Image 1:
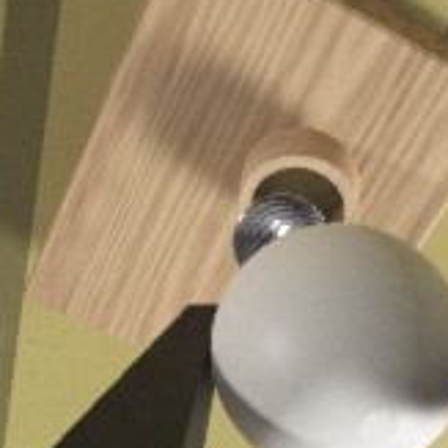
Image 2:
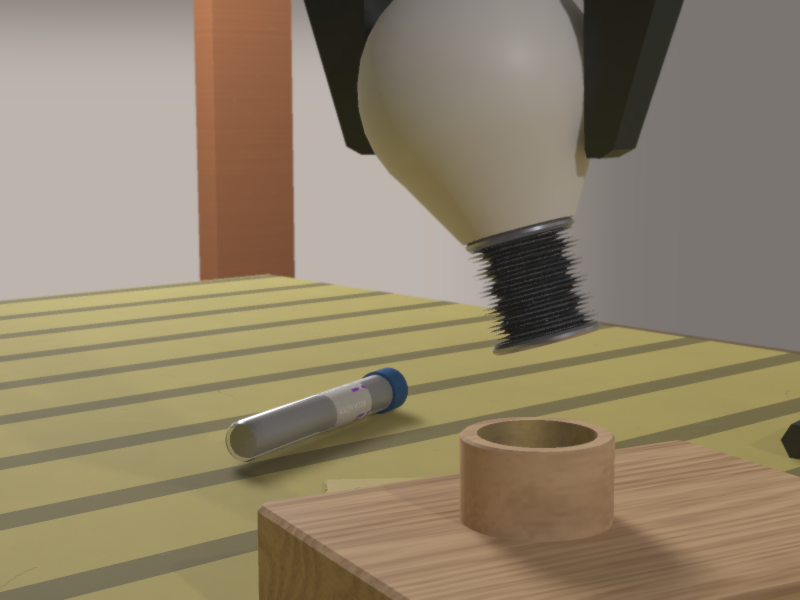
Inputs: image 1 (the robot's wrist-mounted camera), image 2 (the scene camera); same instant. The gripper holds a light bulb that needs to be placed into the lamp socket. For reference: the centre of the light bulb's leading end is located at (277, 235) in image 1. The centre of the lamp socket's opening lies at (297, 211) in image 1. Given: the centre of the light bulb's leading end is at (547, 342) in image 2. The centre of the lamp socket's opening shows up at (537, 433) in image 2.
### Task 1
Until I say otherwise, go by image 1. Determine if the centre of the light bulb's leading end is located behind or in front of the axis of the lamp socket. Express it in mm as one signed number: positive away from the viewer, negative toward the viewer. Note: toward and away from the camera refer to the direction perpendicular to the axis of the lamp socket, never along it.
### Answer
-2.0
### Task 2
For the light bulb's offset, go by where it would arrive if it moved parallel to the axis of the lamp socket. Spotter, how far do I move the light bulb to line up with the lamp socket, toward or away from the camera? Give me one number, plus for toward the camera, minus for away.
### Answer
-2.0 mm
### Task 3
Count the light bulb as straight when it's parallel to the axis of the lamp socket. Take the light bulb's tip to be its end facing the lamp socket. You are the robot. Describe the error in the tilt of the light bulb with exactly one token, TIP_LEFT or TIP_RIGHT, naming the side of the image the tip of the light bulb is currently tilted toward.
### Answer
TIP_LEFT
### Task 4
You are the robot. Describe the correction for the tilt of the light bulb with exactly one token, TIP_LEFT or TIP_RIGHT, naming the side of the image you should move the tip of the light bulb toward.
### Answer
TIP_RIGHT
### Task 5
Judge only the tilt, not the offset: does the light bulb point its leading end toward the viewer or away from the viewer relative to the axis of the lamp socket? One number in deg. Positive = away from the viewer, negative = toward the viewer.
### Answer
3
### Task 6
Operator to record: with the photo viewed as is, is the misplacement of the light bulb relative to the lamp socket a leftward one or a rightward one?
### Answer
Leftward
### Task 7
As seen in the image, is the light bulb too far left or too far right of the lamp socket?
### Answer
Too far left
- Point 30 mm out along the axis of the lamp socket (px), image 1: (289, 292)
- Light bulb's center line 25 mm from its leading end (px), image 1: (315, 305)
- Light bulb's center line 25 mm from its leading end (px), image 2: (504, 177)
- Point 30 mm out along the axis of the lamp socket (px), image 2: (539, 235)
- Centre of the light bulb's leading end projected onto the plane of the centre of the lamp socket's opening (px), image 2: (546, 438)
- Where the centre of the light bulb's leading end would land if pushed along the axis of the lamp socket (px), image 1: (282, 200)
